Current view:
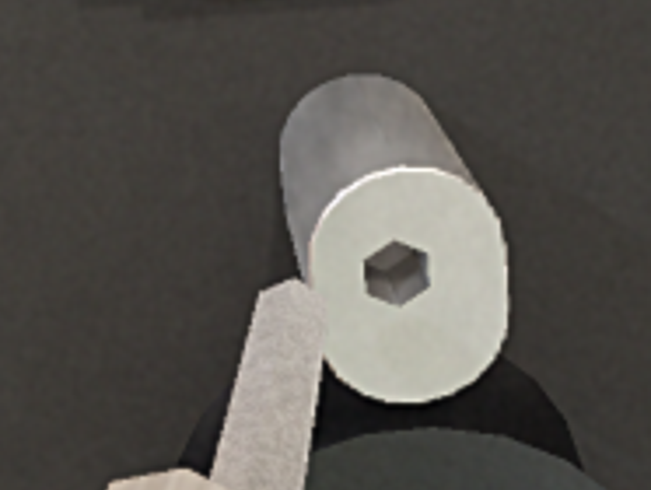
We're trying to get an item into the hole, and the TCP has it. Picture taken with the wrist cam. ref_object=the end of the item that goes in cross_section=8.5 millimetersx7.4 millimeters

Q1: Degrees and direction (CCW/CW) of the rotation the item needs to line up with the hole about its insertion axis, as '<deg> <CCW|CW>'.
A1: 7 CCW
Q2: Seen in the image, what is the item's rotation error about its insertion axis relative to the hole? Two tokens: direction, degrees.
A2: clockwise 7
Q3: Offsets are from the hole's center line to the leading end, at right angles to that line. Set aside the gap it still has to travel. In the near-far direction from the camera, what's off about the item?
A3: It's too near the camera.
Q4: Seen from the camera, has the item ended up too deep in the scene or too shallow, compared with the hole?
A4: Too shallow
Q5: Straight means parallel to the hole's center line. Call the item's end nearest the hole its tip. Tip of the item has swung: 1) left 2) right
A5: 2
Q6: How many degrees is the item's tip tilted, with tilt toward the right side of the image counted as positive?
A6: 11°
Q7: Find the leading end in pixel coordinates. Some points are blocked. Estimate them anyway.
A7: (293, 311)
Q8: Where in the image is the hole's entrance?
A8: (396, 273)
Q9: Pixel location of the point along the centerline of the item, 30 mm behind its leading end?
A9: (261, 467)
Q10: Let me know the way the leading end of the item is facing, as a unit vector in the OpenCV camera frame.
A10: [0.19, -0.28, 0.94]
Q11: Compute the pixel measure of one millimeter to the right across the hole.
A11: 8.6
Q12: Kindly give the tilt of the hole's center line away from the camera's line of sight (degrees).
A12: 27 degrees
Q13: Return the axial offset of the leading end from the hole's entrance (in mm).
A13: 12.1 mm
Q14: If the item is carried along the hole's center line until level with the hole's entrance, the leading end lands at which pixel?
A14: (283, 264)
